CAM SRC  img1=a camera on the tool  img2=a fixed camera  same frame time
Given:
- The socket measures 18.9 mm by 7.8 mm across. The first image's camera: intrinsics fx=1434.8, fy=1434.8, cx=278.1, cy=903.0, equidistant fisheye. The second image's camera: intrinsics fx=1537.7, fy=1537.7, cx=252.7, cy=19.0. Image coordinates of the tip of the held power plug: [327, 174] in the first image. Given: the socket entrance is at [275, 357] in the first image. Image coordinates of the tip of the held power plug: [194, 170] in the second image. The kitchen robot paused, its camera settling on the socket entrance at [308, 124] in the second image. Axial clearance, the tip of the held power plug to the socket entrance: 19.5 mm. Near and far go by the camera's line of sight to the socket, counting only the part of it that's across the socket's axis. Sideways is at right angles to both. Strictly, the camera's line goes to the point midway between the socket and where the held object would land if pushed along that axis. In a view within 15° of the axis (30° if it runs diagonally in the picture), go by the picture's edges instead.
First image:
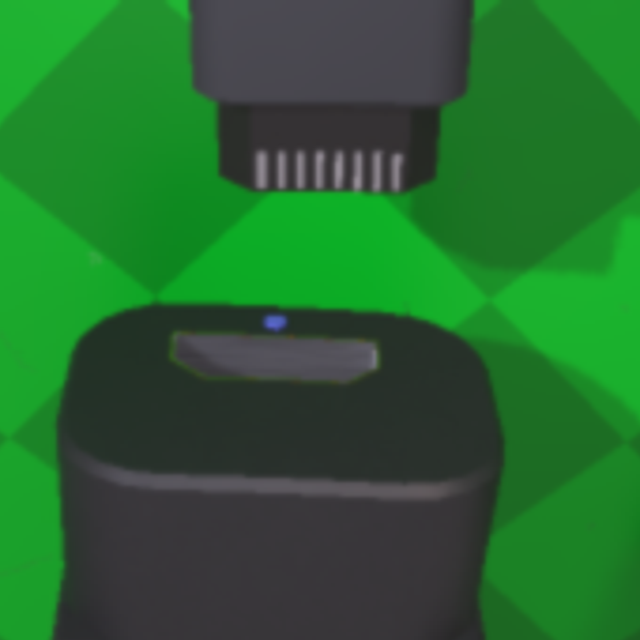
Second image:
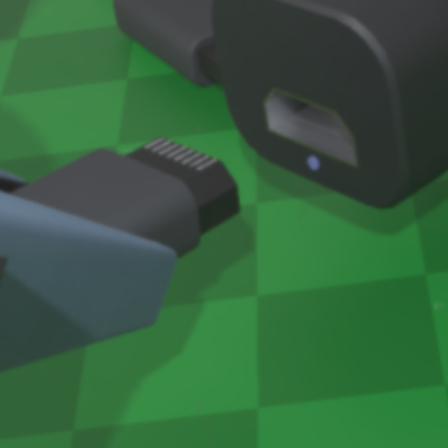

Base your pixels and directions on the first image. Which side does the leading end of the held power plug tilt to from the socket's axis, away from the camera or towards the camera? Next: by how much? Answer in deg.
4° away
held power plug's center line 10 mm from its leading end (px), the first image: [329, 70]
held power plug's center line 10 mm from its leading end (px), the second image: [142, 198]
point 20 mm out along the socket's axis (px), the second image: [208, 185]
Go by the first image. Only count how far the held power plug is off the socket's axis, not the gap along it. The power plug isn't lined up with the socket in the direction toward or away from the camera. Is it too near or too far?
Too near
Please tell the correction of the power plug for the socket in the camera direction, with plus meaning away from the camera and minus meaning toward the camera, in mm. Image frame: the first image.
+0.9 mm
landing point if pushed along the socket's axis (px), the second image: [292, 112]
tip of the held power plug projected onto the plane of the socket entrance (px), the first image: [312, 364]
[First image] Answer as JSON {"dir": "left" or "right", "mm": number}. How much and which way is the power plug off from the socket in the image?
{"dir": "right", "mm": 3.4}
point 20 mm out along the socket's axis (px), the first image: [287, 162]
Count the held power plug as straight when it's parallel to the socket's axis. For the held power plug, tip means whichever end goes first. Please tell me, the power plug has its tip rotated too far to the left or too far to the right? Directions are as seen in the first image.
Too far to the right.
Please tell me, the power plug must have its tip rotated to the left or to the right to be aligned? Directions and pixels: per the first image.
To the left.
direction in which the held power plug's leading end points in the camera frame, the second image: [0.70, -0.34, 0.62]
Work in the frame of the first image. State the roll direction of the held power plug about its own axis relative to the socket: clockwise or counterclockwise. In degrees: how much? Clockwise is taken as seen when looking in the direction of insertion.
0°
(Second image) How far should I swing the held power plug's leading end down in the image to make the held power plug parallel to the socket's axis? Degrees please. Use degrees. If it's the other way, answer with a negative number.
-1
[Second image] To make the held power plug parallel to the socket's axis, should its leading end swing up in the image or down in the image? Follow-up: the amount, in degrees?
1° up
